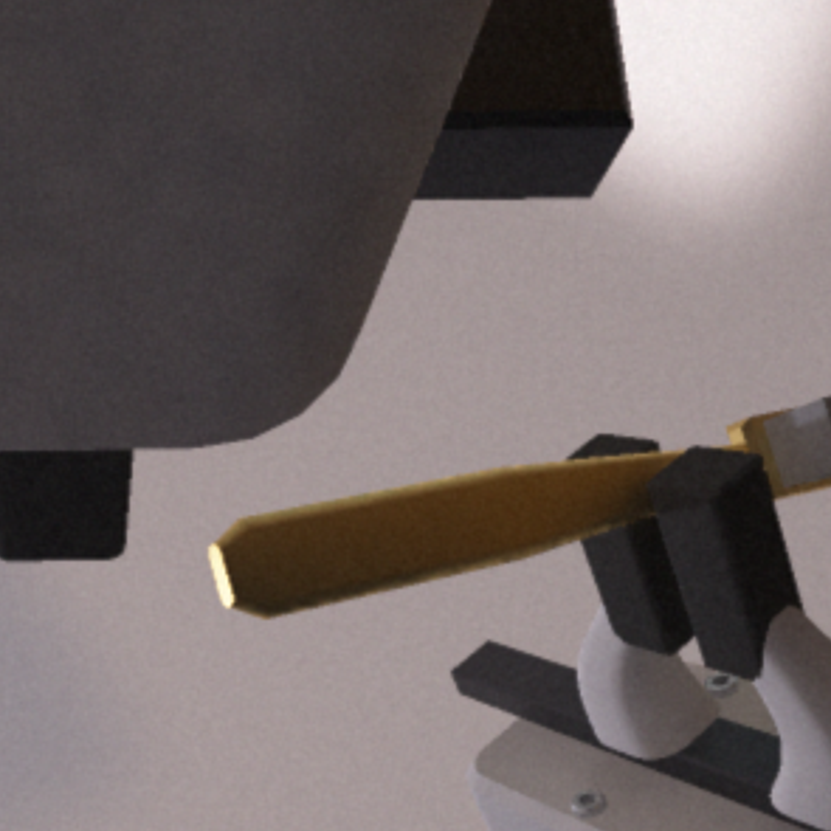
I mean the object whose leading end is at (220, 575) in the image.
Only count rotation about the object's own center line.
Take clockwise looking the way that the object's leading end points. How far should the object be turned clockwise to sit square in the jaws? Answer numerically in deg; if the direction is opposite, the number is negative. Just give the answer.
-25
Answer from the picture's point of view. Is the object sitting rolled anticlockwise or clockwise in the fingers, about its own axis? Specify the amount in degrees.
Anticlockwise, 25°
